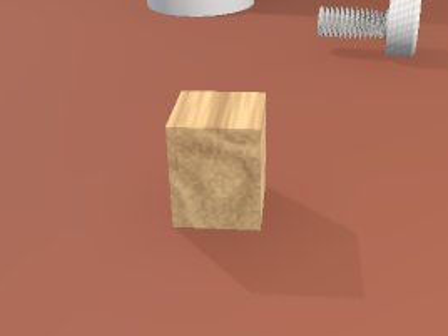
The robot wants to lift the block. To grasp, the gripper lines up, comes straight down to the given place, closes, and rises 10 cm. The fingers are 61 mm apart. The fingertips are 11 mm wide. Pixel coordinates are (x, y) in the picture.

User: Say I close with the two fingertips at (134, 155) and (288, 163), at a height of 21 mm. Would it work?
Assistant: Yes
